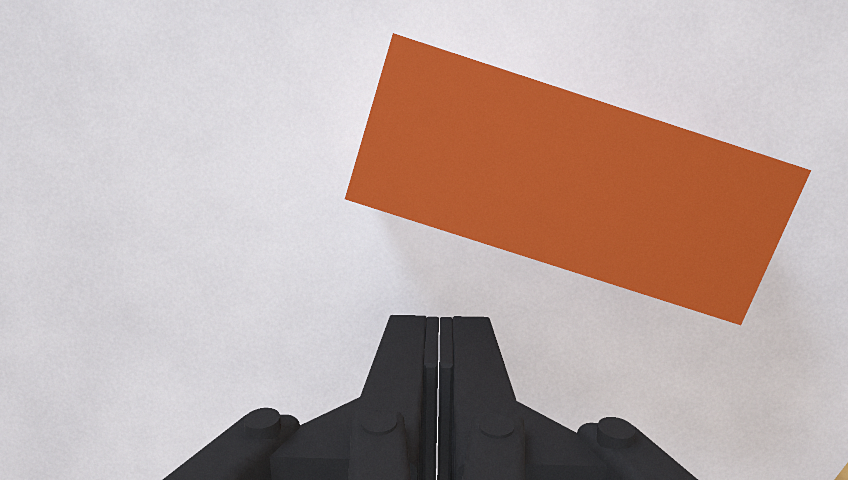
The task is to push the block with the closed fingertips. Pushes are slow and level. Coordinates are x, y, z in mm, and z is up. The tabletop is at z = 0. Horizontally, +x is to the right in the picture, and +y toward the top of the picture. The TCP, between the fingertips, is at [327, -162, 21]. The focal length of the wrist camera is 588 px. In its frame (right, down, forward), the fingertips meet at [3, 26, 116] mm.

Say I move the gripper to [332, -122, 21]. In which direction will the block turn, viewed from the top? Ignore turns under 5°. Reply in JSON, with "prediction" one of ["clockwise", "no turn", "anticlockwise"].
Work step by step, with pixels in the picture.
The push goes from [438, 371] to [465, 165].
In the picture, it goes mostly up.
The center of mass is at [559, 178]. Projected to the push's height, it's at [568, 182].
The push's line passes left of the center of mass.
Pushing up, left of the center of mass, turns it clockwise.
Answer: {"prediction": "clockwise"}
